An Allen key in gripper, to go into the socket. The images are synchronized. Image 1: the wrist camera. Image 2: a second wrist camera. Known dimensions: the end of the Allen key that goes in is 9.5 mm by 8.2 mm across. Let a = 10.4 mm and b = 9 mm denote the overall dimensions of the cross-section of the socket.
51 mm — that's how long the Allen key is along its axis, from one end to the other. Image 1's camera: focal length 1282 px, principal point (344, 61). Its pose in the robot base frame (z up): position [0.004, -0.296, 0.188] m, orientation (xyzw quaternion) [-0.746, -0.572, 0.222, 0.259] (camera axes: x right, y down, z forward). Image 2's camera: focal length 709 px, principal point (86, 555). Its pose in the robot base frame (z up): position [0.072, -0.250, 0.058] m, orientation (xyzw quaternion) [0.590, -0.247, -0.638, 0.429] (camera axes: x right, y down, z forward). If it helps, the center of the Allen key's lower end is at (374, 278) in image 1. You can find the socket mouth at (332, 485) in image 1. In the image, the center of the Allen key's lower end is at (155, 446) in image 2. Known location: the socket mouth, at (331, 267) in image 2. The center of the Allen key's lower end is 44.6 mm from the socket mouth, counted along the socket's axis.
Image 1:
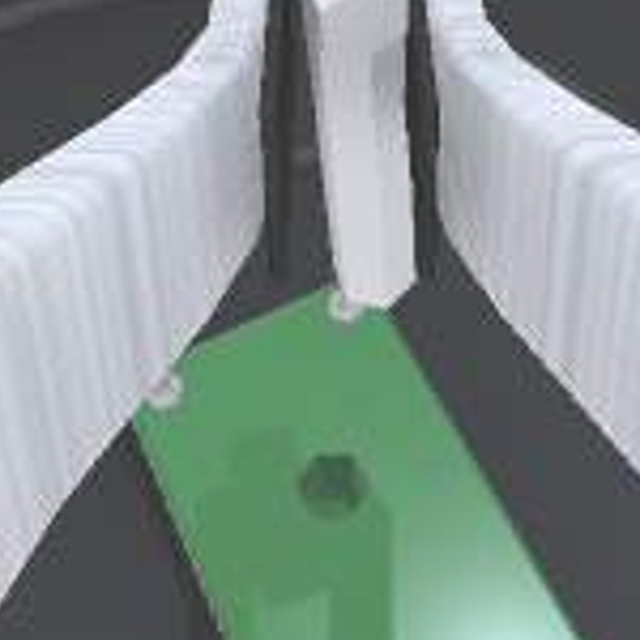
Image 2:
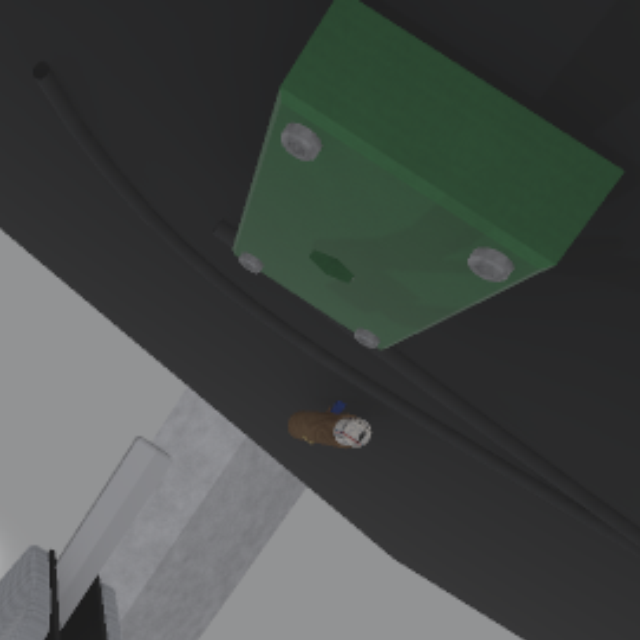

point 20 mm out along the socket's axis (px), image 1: (326, 424)
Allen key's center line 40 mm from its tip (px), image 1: (354, 36)
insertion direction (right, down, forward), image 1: [0.03, 0.64, 0.77]
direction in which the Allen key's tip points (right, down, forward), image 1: [0.06, 0.68, 0.73]
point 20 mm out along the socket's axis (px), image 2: (267, 362)
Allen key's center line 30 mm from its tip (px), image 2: (76, 568)
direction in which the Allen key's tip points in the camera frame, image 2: [0.53, -0.81, -0.25]
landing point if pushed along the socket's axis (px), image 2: (287, 245)
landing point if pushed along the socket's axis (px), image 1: (379, 438)
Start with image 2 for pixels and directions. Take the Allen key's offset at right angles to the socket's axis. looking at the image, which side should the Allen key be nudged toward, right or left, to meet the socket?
right
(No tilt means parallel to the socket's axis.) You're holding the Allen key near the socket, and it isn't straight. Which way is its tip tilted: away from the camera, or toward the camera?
toward
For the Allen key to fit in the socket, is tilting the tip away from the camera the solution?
Yes
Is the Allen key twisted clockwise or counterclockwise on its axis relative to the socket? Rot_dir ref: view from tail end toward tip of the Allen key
clockwise
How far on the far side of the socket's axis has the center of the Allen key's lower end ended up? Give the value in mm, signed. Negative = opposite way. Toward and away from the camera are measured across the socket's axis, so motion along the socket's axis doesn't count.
3.0
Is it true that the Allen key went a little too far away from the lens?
Yes
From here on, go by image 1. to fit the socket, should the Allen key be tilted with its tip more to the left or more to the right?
left
